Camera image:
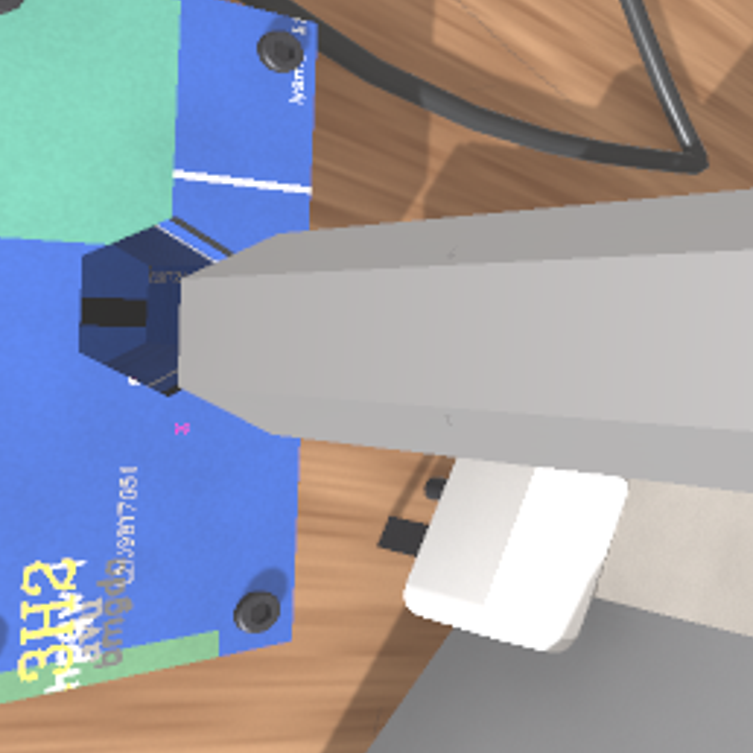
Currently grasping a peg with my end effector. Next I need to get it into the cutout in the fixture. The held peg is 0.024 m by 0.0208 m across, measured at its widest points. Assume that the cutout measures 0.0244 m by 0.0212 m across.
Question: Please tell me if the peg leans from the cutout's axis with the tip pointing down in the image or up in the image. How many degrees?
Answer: down, 1.6°

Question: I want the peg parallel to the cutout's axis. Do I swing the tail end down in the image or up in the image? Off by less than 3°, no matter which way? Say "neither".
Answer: neither

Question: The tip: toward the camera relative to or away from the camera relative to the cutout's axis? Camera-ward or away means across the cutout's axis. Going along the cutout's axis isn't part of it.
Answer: toward

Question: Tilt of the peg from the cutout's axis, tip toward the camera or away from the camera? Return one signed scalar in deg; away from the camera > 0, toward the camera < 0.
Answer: 1.3

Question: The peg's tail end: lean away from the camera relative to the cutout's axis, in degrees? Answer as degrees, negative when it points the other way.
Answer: -1.3

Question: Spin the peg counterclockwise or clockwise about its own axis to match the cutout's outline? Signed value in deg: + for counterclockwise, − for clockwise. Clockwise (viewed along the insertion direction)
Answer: 0.0
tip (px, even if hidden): (271, 333)
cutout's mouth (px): (172, 306)
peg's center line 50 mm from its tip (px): (533, 337)
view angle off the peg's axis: 25.2°
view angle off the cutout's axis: 22.7°
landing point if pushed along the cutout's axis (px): (165, 326)
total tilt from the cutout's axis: 2.1°
